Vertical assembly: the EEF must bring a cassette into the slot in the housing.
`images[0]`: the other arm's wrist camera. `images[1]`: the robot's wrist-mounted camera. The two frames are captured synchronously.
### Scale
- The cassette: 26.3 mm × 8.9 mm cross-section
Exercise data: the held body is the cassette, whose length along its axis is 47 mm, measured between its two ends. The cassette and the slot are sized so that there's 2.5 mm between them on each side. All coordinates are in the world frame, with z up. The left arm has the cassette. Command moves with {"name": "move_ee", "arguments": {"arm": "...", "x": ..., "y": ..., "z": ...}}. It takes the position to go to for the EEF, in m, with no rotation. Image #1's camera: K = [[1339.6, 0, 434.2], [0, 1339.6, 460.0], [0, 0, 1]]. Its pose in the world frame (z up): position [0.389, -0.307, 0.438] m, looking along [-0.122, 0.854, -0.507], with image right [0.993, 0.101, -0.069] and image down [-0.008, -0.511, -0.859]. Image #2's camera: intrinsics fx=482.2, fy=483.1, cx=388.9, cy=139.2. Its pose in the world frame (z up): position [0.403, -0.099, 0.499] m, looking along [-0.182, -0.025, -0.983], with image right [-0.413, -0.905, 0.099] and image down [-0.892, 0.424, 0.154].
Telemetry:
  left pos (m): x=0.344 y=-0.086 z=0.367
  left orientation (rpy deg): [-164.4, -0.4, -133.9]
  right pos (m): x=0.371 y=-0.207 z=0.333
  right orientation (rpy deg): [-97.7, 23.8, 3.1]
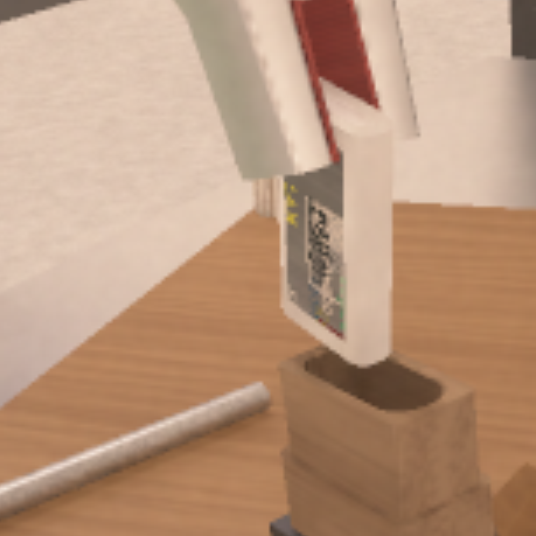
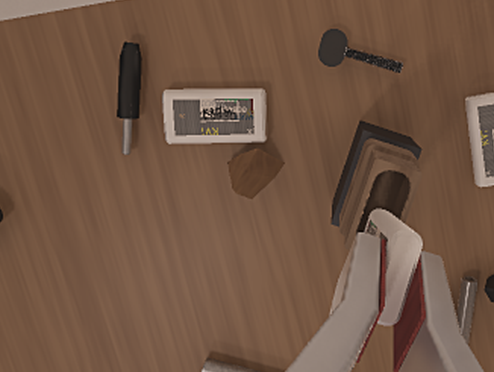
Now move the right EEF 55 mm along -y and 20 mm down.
{"name": "move_ee", "arguments": {"arm": "right", "x": 0.371, "y": -0.262, "z": 0.313}}

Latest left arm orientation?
[-164.4, -0.4, -133.9]
